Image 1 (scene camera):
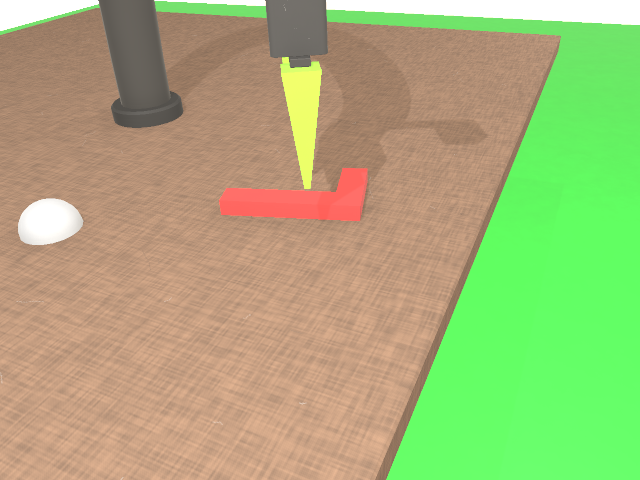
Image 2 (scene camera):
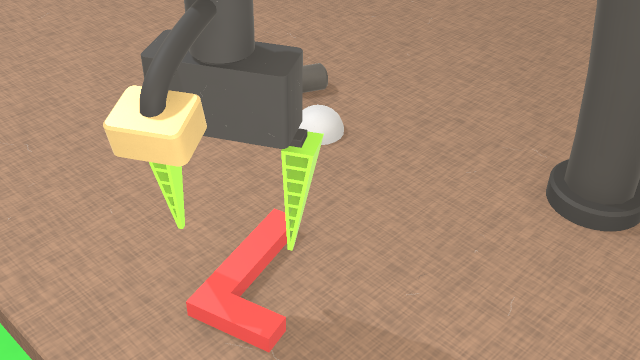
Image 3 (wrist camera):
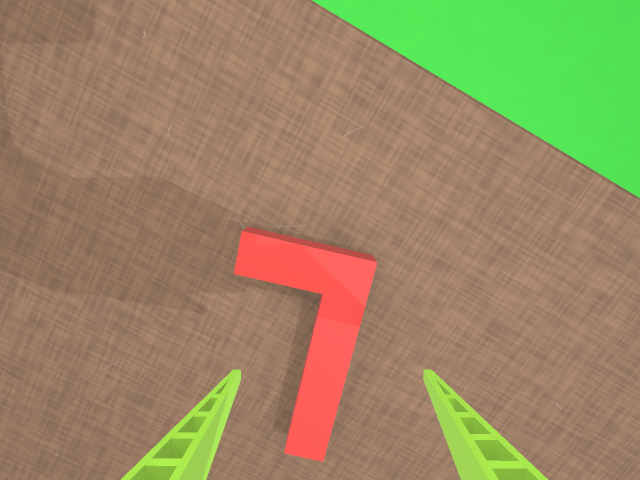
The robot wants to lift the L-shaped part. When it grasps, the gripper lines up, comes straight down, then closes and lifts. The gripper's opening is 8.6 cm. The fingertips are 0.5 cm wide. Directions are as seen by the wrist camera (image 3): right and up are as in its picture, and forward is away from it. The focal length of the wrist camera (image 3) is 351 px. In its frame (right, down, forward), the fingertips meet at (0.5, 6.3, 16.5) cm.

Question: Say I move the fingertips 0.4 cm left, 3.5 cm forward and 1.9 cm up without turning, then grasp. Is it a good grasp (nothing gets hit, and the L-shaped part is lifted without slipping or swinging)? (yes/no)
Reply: yes
